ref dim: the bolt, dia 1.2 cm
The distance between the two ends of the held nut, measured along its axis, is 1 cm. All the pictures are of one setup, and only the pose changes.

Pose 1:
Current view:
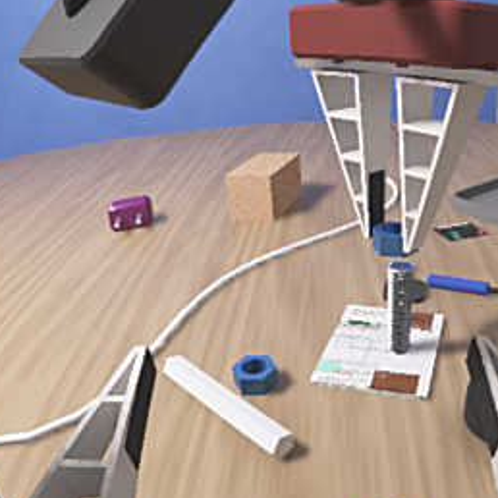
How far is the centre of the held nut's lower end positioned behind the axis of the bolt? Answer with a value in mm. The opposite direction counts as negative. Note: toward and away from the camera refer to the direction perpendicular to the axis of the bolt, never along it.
+5

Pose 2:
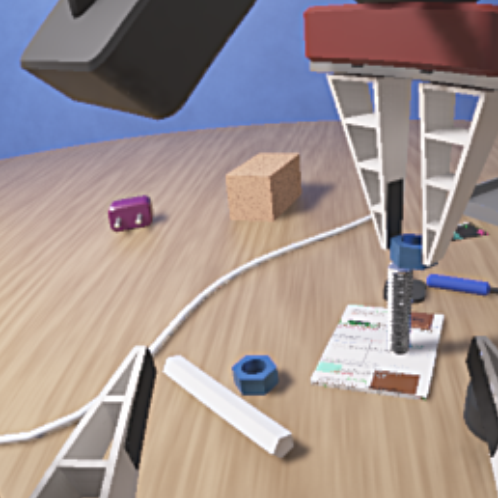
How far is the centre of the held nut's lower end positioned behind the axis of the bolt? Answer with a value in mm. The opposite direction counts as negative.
-6

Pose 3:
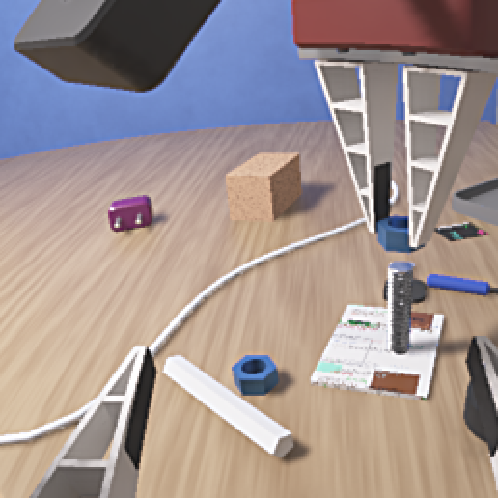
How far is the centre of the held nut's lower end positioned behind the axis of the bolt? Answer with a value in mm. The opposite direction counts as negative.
0

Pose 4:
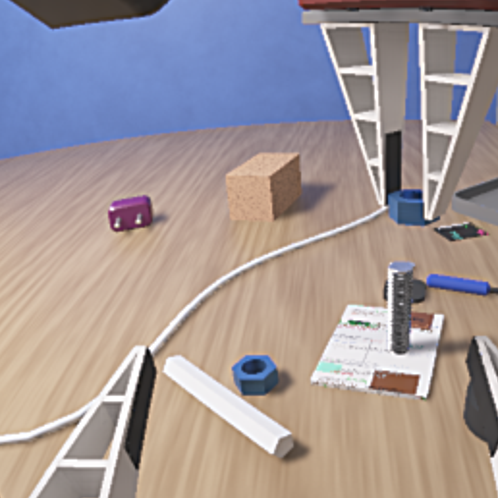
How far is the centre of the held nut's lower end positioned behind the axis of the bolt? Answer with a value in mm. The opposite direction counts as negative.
-10

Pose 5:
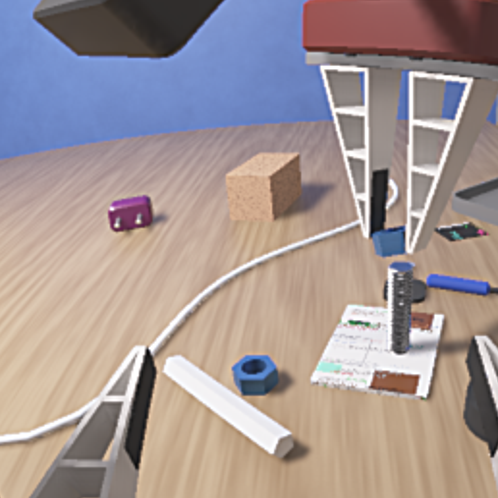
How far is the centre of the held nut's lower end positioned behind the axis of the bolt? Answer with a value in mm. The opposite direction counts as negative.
-1

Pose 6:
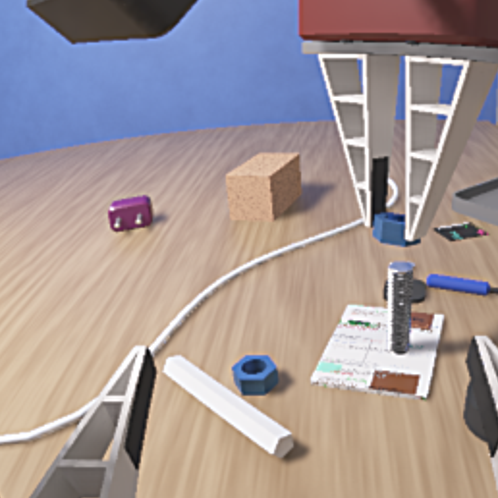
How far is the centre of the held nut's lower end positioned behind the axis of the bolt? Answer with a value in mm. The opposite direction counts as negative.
-1

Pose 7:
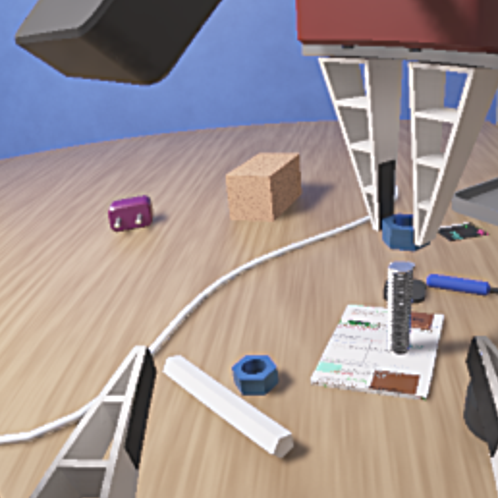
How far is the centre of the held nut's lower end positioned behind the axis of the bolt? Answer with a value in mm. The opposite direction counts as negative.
-1

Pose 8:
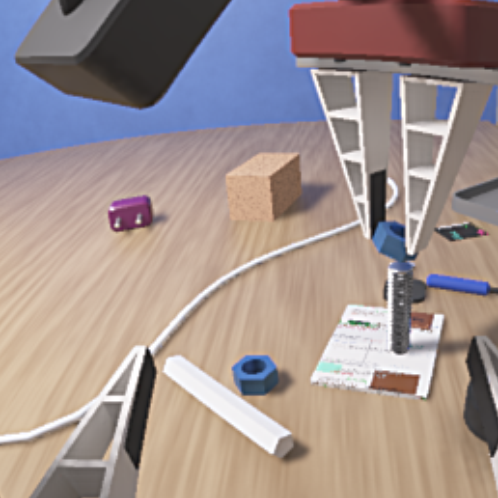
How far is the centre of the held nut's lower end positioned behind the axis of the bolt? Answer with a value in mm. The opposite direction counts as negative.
+2
